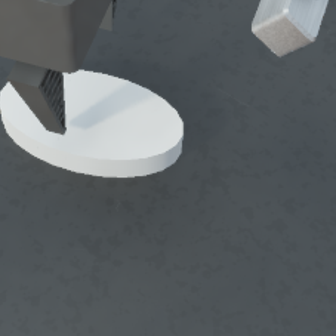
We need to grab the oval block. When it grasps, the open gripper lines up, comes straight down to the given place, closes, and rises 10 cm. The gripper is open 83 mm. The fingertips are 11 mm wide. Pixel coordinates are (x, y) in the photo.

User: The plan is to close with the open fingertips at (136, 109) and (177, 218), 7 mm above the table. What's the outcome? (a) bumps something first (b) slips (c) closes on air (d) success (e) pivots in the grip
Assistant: a
